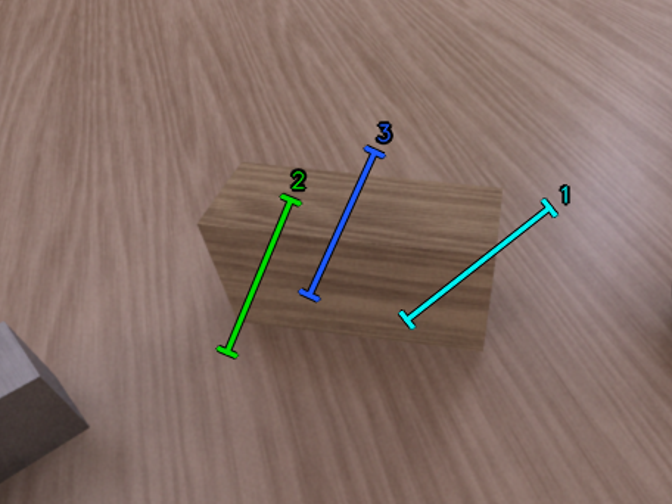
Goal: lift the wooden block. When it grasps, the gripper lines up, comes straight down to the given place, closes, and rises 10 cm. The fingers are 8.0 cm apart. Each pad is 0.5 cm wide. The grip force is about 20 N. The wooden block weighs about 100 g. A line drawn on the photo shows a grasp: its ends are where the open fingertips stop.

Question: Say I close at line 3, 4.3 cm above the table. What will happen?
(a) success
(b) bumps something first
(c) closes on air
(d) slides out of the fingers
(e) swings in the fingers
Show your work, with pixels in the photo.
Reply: Open fingertips: (309, 295) and (374, 152)
Way in: clear.
The fingers overlap it by 0.5 cm from their tips.
Width at the pads: 3.6 cm
Once gripped, the pads press on it head-on.
Weight: about 100 g
Center of mass: (363, 258), 0.5 cm horizontally from the middle of where it's gripped
The pads can hold that.
Answer: a
